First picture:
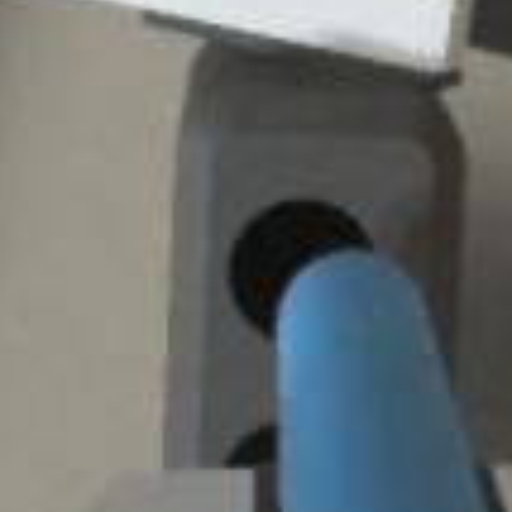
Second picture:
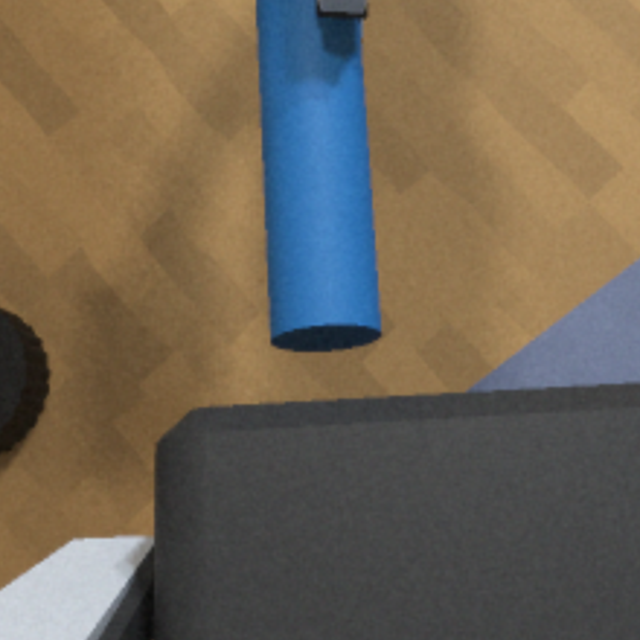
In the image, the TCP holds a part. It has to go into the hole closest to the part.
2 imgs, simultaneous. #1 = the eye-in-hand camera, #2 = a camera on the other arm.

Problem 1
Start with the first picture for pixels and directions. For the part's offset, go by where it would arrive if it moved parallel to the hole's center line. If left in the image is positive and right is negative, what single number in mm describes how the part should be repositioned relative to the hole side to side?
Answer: +2.9 mm
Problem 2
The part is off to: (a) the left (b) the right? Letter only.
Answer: b
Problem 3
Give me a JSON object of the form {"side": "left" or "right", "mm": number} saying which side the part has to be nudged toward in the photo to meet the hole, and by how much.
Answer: {"side": "left", "mm": 2.9}
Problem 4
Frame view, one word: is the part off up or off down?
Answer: down
